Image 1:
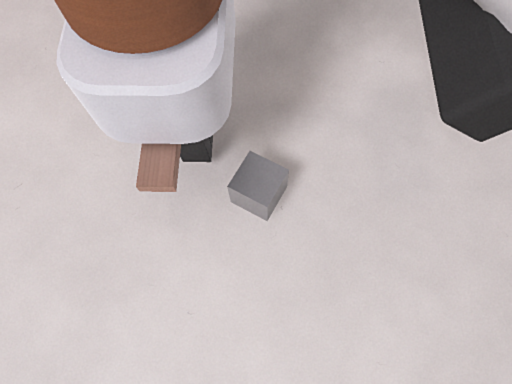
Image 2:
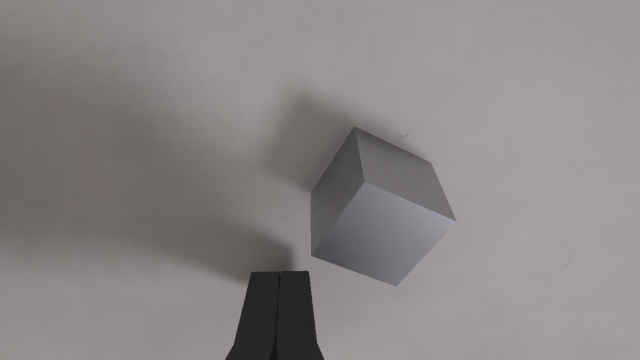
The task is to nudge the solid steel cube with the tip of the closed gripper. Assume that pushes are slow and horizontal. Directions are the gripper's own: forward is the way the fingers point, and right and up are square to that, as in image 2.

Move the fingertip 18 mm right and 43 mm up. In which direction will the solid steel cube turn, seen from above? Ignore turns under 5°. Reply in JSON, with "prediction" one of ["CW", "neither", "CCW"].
{"prediction": "CW"}

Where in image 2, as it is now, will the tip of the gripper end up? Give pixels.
(342, 180)
